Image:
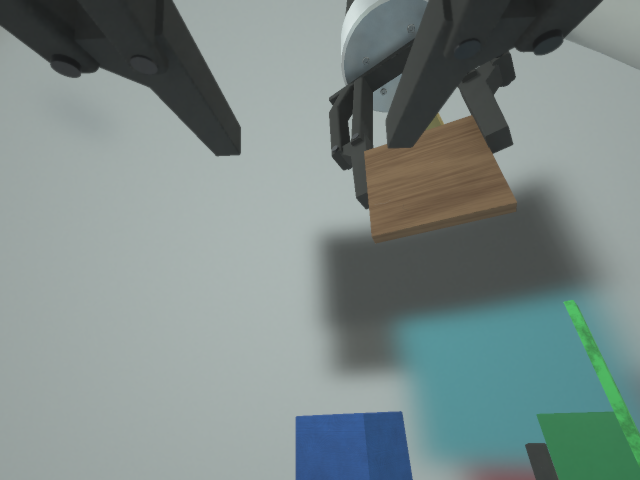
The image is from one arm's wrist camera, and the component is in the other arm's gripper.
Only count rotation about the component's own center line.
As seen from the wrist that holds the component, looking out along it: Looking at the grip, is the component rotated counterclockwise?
Yes
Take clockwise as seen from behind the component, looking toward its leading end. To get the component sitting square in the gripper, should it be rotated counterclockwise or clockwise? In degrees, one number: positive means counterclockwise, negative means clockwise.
-12
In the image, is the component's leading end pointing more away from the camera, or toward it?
Toward
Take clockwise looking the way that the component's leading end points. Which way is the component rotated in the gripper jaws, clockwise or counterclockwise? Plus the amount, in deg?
Counterclockwise, 12°
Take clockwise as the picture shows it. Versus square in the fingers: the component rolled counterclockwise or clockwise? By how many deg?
Clockwise, 12°
